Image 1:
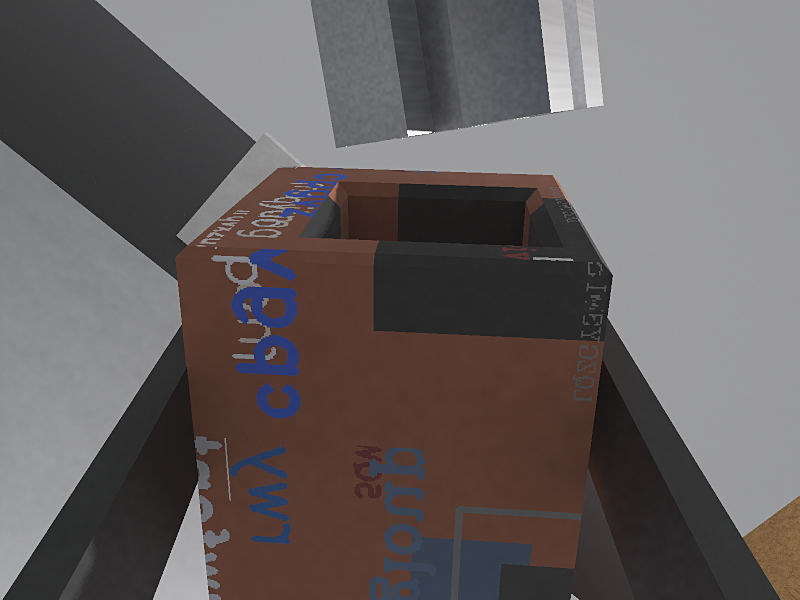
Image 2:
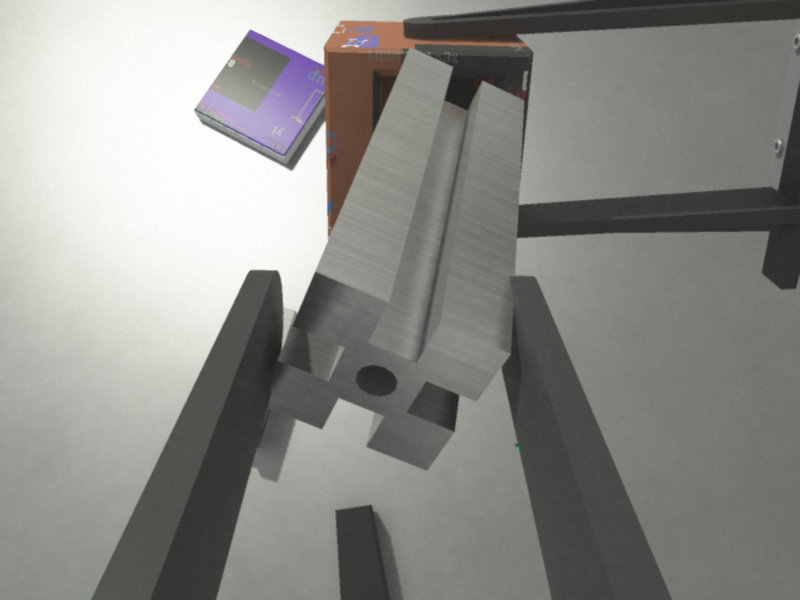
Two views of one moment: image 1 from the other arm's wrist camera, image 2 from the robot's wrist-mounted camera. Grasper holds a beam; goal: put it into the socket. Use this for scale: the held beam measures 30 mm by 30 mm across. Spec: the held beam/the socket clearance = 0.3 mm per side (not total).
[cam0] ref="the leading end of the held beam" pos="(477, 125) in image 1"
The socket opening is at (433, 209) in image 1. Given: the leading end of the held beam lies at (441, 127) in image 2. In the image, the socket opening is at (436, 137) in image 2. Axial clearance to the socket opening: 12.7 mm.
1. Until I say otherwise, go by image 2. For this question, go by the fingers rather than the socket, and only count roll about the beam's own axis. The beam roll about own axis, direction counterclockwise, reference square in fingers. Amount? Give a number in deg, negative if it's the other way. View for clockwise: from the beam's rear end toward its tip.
-20.8
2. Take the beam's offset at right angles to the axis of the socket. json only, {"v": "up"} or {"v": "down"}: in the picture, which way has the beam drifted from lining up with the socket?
{"v": "up"}
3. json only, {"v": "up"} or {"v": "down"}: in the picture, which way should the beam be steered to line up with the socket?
{"v": "down"}
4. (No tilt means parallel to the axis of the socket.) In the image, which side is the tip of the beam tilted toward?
Right
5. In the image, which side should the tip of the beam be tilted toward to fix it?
Left
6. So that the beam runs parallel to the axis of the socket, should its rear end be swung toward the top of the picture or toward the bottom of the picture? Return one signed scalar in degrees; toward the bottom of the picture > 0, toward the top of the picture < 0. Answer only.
-10.5
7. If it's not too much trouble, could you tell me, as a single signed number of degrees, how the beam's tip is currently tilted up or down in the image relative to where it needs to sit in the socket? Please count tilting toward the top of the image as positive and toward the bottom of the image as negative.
+10.5°
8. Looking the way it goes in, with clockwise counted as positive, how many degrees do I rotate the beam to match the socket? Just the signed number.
-21.6
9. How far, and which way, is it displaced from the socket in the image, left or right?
1 mm right
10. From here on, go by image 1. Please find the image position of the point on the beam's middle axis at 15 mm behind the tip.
(462, 17)
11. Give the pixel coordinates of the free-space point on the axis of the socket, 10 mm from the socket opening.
(436, 143)
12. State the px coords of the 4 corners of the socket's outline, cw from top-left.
(348, 184), (526, 190), (546, 242), (315, 233)
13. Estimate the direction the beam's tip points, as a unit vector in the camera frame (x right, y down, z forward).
[0.16, 0.97, 0.21]
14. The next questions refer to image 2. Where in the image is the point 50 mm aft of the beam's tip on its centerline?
(414, 233)
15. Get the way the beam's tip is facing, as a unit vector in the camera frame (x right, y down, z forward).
[0.15, -0.60, 0.78]
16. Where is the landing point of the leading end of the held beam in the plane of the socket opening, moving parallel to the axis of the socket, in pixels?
(439, 115)
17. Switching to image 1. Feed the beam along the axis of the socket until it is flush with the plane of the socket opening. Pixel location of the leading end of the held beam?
(472, 211)
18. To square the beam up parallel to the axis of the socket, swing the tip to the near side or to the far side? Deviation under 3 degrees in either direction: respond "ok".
Far side
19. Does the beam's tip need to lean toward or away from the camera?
It needs to lean away from the camera.
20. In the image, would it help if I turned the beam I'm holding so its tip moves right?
No
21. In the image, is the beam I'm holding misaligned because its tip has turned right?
Yes
